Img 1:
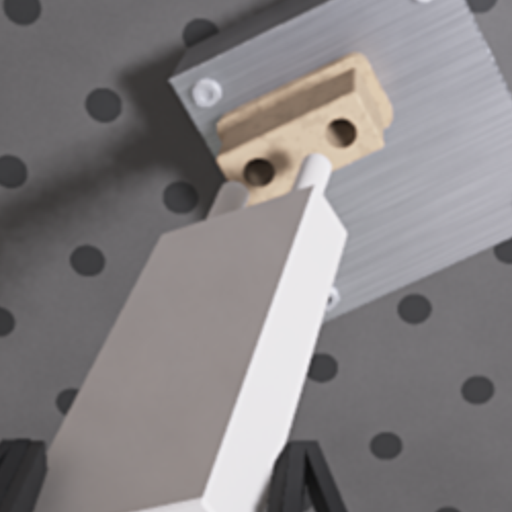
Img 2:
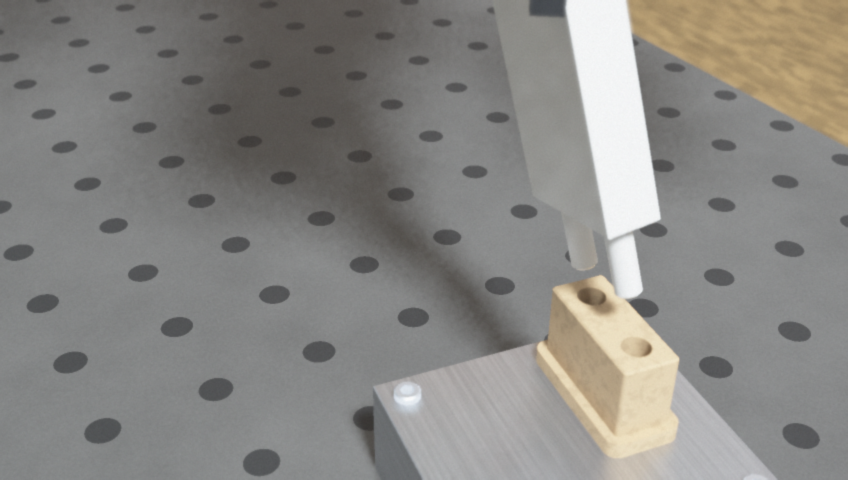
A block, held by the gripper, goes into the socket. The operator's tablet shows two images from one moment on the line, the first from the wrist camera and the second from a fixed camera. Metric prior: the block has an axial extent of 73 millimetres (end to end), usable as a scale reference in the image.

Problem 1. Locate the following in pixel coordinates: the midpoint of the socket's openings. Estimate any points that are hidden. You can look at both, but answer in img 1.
(299, 153)
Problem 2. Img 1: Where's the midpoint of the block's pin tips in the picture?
(275, 177)
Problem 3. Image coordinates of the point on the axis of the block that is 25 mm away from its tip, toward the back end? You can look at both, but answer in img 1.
(236, 273)
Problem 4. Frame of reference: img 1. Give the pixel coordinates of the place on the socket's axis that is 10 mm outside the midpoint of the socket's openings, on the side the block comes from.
(296, 174)
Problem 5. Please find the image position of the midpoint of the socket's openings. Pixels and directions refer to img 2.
(613, 320)
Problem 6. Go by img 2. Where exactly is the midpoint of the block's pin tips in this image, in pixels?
(606, 279)
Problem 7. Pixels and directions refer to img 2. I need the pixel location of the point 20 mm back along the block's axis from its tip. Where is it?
(588, 184)
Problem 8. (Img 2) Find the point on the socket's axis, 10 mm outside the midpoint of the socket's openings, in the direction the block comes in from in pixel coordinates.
(619, 279)
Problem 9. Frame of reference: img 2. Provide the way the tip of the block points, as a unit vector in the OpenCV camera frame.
[0.23, 0.90, 0.37]
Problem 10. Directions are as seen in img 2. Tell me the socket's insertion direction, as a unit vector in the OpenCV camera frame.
[-0.01, 0.83, 0.56]
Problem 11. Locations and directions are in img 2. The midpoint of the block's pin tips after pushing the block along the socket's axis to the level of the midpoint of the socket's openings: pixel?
(602, 308)
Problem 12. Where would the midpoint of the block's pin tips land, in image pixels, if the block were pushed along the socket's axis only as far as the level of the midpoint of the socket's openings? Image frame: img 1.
(278, 162)
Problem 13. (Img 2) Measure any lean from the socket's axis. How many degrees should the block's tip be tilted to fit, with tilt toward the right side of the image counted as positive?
-16°
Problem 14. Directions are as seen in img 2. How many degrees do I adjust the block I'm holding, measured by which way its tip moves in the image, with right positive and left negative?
-16°
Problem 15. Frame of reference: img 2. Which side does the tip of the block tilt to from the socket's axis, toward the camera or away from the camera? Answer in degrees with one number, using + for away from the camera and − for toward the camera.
-8
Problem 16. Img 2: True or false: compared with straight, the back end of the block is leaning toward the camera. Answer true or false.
false
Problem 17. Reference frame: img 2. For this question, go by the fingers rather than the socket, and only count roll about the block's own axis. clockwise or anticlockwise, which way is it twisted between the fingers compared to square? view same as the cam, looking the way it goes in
anticlockwise
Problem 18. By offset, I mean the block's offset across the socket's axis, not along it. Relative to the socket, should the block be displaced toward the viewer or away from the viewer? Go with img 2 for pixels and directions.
Toward the viewer
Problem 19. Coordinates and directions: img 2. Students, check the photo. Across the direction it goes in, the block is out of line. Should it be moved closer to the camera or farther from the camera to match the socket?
Closer
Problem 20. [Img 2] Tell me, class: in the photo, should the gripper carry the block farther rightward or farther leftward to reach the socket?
It should carry it farther rightward.
